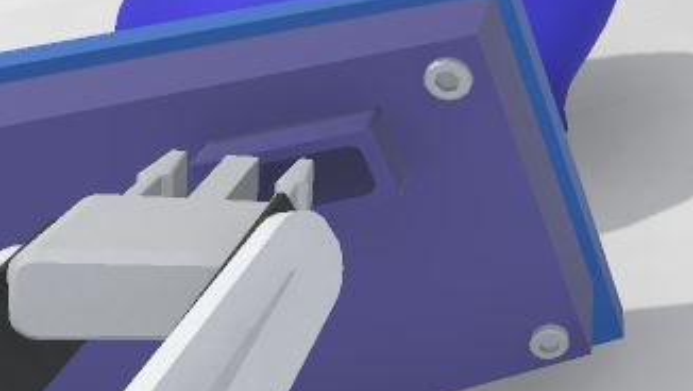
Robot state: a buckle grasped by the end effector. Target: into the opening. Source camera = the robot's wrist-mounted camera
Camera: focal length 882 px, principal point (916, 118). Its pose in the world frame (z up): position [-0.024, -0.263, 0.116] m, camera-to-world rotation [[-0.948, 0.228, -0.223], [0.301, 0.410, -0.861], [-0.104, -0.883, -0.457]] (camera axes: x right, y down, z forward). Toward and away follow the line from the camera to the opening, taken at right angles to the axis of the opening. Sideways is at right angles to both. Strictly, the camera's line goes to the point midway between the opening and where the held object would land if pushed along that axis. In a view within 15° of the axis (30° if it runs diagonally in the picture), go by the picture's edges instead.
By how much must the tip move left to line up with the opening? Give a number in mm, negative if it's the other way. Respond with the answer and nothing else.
-5.5
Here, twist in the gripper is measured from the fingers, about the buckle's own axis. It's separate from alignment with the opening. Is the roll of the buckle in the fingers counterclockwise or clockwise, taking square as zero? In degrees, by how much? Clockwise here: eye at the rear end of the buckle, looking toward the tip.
19° clockwise
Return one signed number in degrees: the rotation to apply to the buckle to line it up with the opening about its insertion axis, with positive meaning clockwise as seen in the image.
-22
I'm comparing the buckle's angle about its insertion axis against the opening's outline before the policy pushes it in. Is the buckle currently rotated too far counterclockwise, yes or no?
No.
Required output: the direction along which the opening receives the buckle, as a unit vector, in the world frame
[0.00, -1.00, 0.00]
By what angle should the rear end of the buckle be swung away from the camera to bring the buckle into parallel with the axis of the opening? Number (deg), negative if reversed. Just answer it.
+7
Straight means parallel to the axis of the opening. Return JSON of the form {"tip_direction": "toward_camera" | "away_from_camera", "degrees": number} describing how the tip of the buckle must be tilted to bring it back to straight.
{"tip_direction": "toward_camera", "degrees": 7}
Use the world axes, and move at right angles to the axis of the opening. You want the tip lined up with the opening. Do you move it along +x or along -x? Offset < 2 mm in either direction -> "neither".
-x
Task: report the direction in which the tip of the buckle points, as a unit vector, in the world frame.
[0.09, -0.99, -0.09]
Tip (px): (243, 179)
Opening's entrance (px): (297, 183)
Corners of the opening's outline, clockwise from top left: (209, 175), (357, 143), (379, 191), (236, 224)
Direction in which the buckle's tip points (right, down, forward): [-0.37, -0.31, 0.88]
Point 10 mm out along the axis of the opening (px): (273, 220)
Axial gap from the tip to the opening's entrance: 2.6 mm
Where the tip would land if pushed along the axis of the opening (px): (250, 170)
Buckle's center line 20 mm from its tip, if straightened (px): (180, 262)
